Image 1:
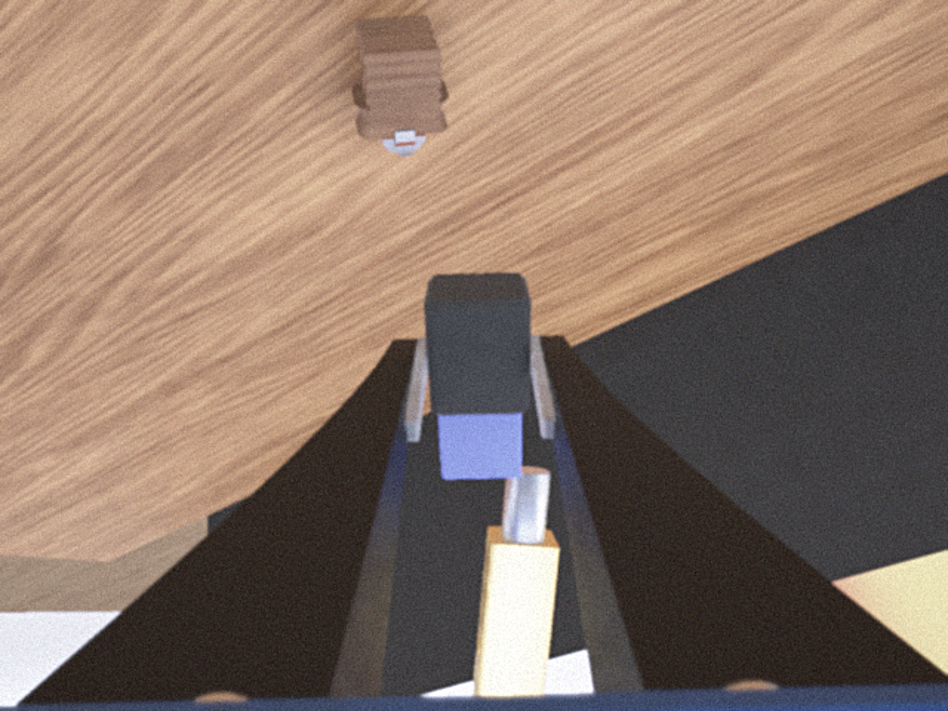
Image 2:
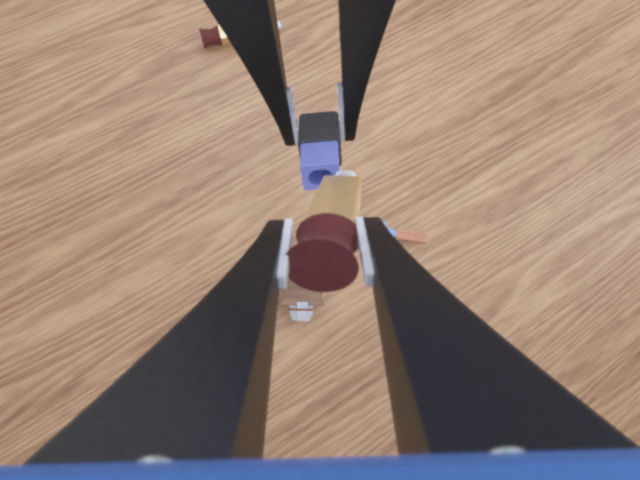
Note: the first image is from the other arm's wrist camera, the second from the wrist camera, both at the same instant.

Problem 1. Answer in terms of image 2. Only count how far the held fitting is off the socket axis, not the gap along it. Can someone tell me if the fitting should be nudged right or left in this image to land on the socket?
It should be nudged left.
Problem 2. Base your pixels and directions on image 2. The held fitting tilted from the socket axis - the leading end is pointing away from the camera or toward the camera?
Away
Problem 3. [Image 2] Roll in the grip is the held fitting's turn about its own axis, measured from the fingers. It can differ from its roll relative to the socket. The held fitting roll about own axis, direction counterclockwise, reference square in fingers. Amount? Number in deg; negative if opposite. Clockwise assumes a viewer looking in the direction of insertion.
0
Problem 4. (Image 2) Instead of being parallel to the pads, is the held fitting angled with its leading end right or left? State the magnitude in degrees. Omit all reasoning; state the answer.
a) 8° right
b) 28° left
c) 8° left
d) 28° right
a
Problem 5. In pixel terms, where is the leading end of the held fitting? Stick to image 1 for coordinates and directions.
(528, 470)
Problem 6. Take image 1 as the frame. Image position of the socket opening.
(481, 459)
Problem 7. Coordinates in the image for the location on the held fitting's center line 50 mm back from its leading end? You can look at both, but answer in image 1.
(508, 681)
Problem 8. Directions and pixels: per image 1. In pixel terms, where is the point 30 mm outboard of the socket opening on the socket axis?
(483, 556)
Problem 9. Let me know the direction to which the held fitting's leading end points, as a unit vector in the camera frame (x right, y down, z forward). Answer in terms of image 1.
[0.09, -0.99, -0.06]
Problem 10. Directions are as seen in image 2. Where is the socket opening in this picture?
(320, 177)
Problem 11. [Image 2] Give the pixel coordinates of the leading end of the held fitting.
(345, 178)
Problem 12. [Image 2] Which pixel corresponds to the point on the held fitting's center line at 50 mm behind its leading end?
(332, 222)
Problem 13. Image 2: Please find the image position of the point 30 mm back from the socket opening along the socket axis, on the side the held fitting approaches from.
(321, 225)
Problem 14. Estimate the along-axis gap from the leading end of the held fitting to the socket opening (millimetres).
2.9 mm
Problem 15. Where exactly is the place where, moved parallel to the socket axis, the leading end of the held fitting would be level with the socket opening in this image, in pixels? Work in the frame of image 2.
(344, 174)
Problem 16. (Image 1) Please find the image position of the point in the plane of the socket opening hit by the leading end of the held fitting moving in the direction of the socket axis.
(529, 460)
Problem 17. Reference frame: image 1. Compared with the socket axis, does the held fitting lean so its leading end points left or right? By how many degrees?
Right, 5°
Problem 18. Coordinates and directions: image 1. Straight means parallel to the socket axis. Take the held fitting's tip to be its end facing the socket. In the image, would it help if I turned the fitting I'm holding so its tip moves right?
No
